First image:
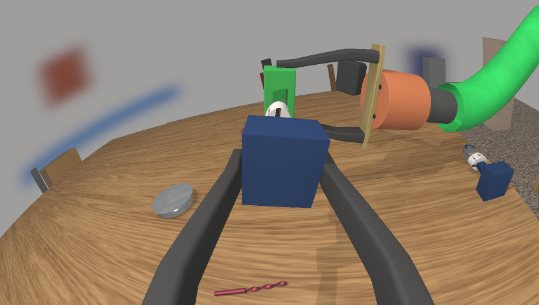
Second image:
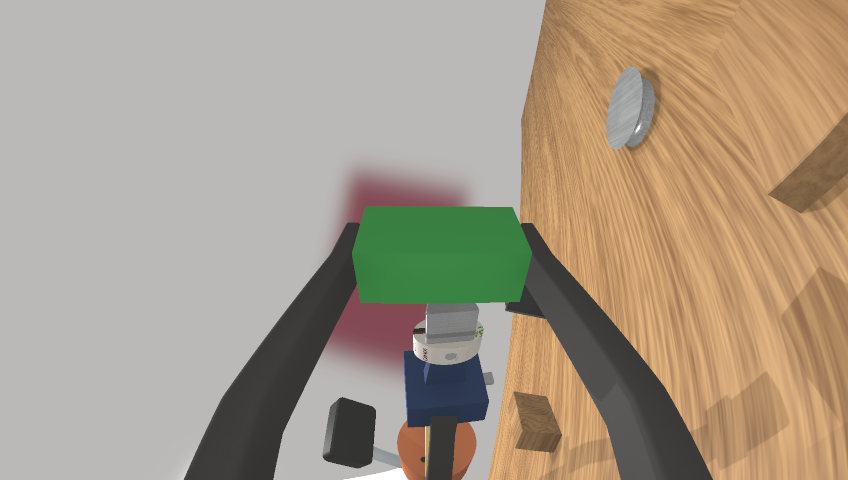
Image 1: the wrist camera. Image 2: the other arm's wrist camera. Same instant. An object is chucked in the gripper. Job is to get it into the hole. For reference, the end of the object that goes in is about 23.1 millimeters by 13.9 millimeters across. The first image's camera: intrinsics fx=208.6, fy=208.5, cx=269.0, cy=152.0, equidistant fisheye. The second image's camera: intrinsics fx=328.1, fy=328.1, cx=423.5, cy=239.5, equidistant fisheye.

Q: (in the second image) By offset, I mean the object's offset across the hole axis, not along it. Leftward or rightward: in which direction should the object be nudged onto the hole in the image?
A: Leftward

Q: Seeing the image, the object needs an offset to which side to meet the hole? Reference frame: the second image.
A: The left

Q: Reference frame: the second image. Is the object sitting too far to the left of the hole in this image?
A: No

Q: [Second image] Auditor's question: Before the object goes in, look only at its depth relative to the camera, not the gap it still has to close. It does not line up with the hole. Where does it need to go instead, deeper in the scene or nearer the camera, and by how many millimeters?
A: Nearer the camera, 4.4 mm

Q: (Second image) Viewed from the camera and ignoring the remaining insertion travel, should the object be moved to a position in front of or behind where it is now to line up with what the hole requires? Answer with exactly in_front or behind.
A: in_front
